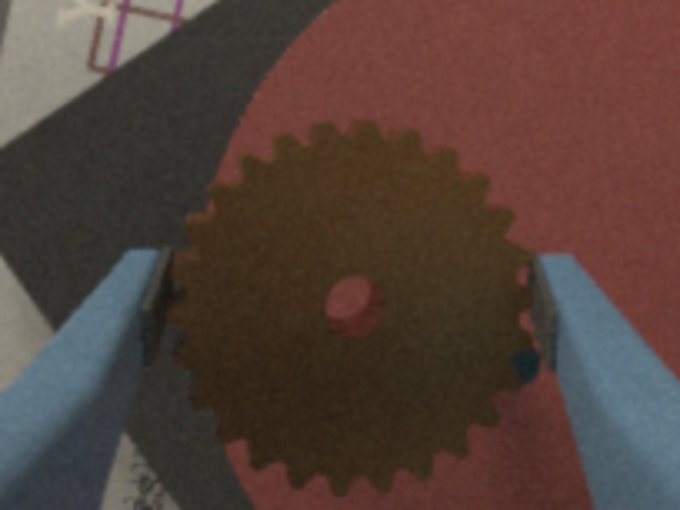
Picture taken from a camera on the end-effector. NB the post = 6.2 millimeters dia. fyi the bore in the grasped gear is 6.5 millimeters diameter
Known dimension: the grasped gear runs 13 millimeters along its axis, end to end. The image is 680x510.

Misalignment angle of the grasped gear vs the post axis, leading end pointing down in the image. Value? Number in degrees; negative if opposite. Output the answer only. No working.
3
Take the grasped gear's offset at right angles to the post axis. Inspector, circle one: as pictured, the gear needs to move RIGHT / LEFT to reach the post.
Right
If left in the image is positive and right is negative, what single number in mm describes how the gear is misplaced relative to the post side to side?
+26 mm
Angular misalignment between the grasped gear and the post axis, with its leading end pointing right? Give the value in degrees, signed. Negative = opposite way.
-1
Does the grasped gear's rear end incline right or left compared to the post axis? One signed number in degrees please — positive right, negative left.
1
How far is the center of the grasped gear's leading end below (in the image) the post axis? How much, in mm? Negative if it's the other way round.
-14
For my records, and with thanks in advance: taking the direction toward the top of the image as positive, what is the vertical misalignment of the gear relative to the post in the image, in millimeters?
+14 mm
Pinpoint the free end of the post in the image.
(519, 363)
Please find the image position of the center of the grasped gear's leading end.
(342, 291)
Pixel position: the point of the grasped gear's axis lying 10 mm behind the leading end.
(352, 303)
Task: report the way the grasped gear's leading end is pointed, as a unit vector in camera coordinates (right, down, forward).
[-0.11, 0.05, 0.99]
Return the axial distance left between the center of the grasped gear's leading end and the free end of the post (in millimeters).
18 mm
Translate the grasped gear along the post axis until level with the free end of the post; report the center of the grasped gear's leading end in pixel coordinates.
(330, 265)
